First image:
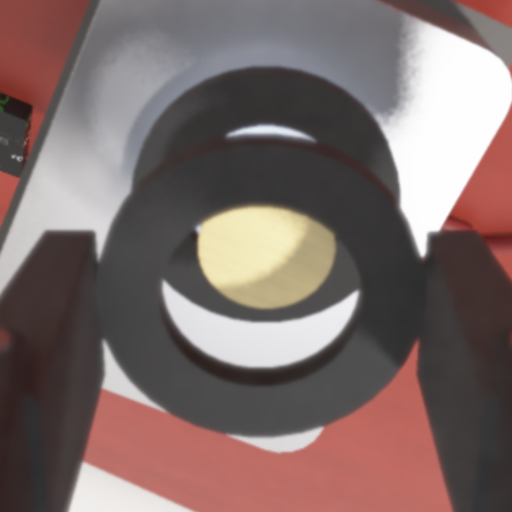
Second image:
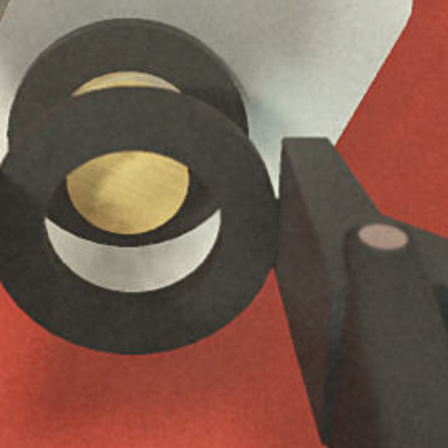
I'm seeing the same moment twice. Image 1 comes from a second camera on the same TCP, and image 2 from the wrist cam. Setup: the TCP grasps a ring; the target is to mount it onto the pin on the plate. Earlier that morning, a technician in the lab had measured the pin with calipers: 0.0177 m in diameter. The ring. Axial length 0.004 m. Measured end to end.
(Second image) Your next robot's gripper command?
It's lined up and straight, so slide it straight on.
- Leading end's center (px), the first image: (260, 283)
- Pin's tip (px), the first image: (266, 248)
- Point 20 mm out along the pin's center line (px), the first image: (267, 326)
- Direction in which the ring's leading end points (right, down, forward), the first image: [0.00, -0.40, 0.92]
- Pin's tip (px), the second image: (127, 180)
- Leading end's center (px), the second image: (132, 217)
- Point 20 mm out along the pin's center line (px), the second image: (126, 251)
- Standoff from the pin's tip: 10.4 mm
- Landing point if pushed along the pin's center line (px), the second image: (132, 183)
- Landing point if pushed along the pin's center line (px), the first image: (260, 245)
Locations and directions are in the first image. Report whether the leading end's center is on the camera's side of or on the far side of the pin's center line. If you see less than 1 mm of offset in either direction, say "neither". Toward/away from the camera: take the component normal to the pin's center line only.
neither
